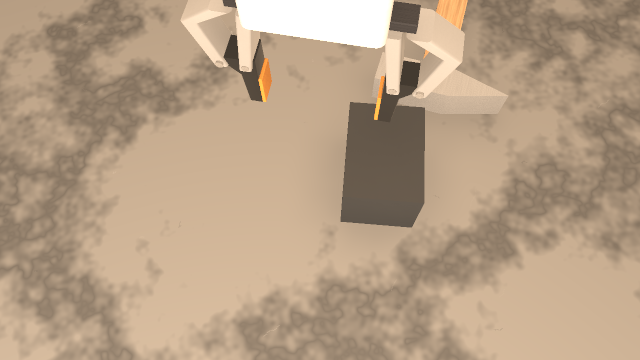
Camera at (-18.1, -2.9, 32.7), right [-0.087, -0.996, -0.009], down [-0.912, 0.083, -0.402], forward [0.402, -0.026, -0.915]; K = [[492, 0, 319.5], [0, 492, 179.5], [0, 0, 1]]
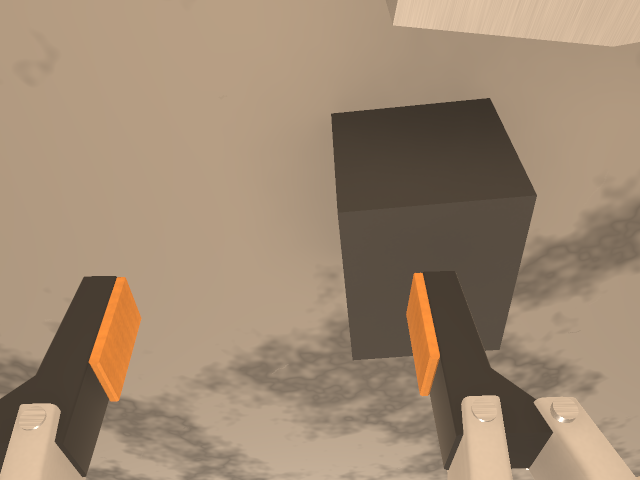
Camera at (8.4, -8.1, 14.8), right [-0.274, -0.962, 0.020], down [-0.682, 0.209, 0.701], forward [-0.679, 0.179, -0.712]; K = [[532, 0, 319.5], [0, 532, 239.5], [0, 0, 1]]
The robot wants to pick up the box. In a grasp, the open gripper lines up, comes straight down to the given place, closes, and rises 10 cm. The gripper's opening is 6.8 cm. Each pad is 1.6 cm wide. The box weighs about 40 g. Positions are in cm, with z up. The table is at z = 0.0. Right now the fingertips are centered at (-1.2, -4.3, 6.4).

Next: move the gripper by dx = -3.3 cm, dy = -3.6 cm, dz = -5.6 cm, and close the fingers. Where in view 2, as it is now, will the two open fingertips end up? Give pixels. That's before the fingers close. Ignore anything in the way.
(310, 210) and (503, 207)

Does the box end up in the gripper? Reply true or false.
true
